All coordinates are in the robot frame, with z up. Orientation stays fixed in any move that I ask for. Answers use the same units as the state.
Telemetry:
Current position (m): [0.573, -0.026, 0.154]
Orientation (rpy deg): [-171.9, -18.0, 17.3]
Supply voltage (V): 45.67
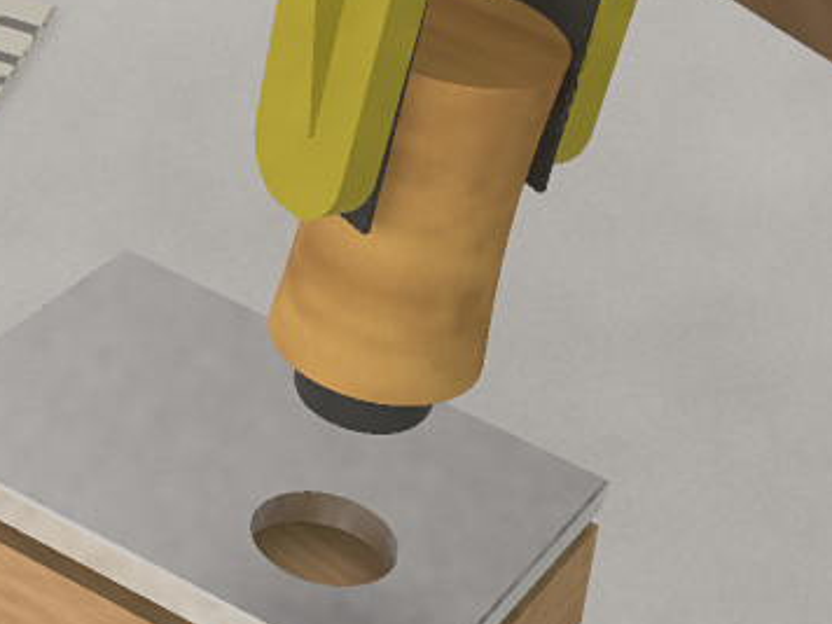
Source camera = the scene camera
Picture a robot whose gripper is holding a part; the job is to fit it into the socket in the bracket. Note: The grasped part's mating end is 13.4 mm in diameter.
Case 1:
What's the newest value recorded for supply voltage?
45.67 V
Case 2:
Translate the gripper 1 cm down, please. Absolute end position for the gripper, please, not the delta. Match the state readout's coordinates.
[0.573, -0.026, 0.144]
